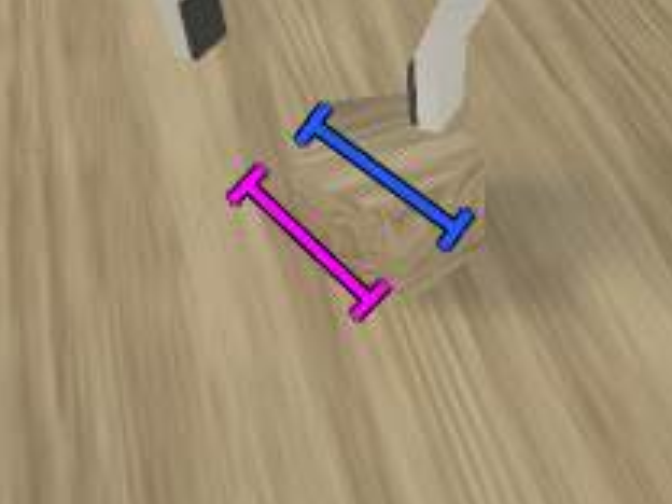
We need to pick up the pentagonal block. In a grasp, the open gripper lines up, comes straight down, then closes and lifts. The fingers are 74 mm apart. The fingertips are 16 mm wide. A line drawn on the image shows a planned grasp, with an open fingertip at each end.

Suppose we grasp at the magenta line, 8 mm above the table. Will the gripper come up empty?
Yes
